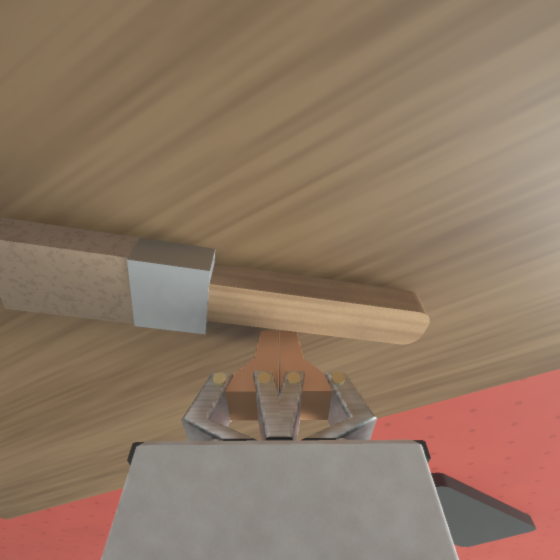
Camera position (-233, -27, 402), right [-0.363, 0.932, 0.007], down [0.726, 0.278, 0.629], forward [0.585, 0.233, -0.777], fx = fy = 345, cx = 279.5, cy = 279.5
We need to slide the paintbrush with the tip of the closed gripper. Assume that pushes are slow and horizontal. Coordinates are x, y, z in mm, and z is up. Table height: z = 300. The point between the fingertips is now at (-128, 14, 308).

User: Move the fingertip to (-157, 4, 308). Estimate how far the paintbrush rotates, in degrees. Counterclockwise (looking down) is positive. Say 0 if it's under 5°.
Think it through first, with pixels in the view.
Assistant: The push goes from (278, 346) to (281, 291).
In the view, it goes mostly up.
The center of mass is at (205, 291).
The push's line passes right of the center of mass.
Pushing up, right of the center of mass, turns it counterclockwise.
Answer: 20

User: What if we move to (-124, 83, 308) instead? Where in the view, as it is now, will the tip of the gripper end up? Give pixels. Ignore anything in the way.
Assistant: (412, 387)

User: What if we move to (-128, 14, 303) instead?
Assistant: (278, 338)
